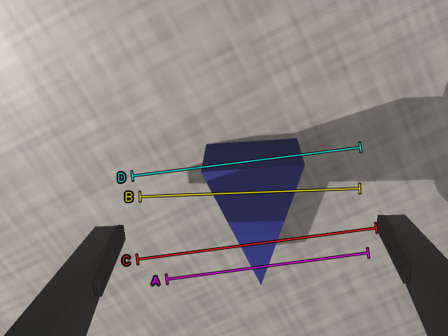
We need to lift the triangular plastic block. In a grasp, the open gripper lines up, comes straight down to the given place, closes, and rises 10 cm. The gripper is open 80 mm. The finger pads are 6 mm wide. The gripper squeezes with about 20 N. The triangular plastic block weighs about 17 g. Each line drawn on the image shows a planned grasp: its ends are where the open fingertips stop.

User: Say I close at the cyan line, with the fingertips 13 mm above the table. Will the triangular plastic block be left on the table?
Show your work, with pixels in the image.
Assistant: Open fingertips: (132, 175) and (360, 147)
Way in: clear.
The fingers overlap it by 12 mm from their tips.
Width at the pads: 33 mm
Once gripped, the pads press on it about 10° from head-on.
Weight: about 17 g
Center of mass: (255, 193), 14 mm horizontally from the middle of where it's gripped
The pads can hold that.
Answer: No
